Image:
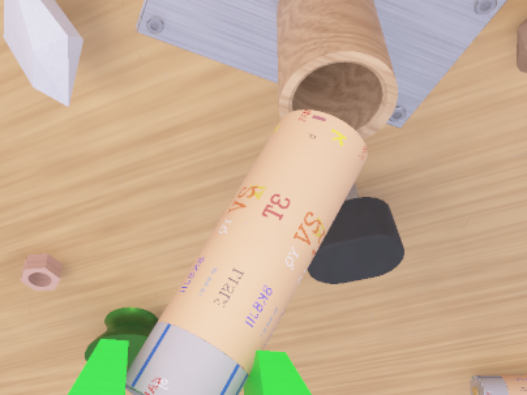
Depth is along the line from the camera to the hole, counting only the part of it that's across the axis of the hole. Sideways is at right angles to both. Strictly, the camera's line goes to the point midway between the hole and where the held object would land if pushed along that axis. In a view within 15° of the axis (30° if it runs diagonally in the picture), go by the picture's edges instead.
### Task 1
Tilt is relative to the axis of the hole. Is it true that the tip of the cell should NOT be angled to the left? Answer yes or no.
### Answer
no
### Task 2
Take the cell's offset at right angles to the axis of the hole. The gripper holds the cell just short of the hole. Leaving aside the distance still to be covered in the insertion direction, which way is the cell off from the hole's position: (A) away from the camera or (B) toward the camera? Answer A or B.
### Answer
B
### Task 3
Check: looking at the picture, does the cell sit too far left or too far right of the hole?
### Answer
Too far left
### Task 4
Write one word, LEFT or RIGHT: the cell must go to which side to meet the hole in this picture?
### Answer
RIGHT
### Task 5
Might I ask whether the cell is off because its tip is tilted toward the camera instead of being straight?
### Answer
Yes
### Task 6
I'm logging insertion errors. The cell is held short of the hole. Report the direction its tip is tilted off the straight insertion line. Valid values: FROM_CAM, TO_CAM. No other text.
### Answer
TO_CAM
